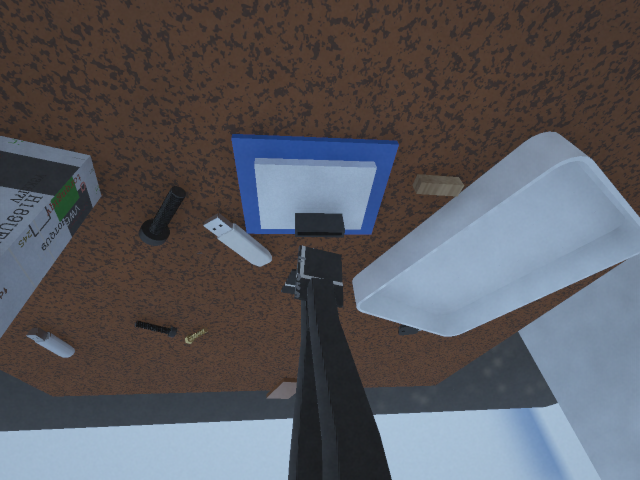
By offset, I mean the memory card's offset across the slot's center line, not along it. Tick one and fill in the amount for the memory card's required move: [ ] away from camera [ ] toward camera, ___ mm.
Toward camera, 5.8 mm
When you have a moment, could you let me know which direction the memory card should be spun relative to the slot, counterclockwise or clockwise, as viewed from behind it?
Counterclockwise
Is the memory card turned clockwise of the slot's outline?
Yes.
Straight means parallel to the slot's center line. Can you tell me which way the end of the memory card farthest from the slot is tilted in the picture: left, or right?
Left
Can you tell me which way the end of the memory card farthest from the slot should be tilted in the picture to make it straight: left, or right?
Right
